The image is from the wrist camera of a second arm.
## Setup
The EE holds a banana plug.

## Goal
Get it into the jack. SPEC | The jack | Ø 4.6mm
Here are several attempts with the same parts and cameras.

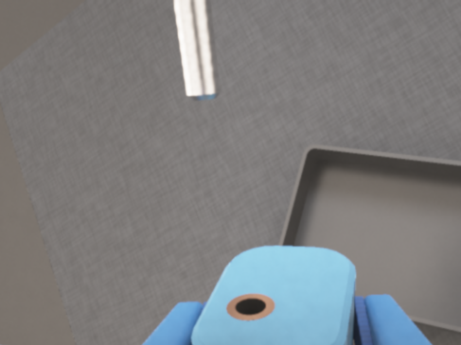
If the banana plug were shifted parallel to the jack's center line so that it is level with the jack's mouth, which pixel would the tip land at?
(230, 305)

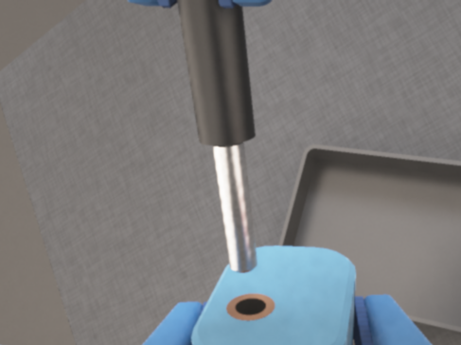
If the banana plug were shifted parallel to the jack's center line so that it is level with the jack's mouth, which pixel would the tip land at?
(247, 302)

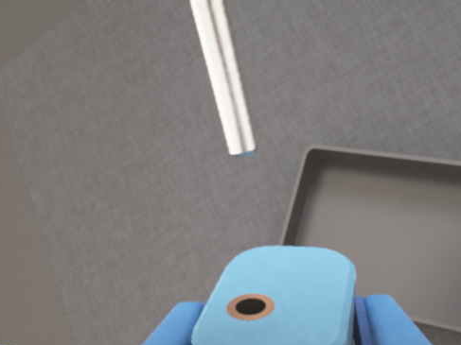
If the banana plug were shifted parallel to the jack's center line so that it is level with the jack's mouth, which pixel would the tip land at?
(258, 299)

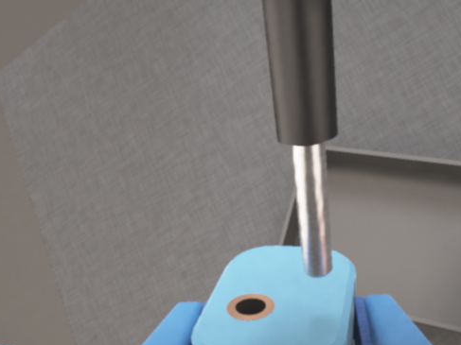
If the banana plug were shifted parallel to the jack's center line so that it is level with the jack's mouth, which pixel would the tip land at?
(318, 314)

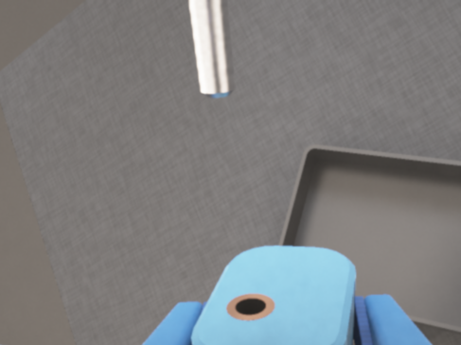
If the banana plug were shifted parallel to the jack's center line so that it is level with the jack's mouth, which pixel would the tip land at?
(242, 311)

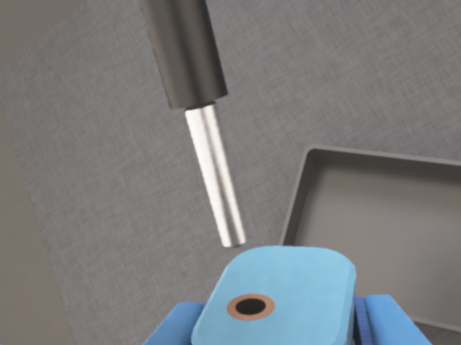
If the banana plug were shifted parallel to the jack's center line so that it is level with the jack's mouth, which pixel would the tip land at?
(244, 312)

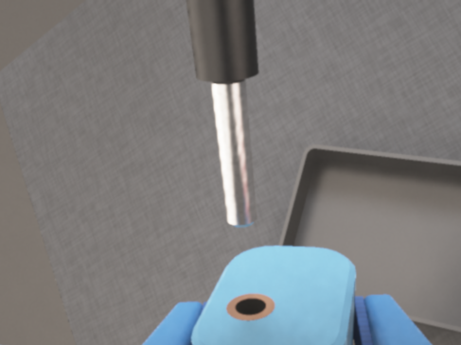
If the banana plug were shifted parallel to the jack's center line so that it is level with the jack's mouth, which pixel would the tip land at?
(250, 306)

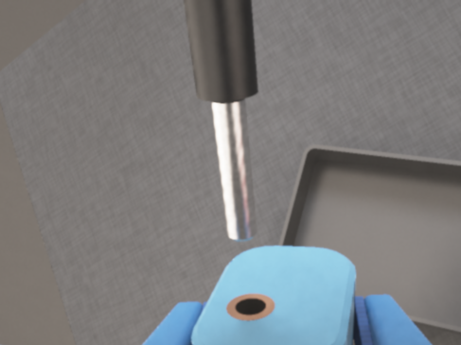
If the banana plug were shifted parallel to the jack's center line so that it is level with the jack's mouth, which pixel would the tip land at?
(249, 307)
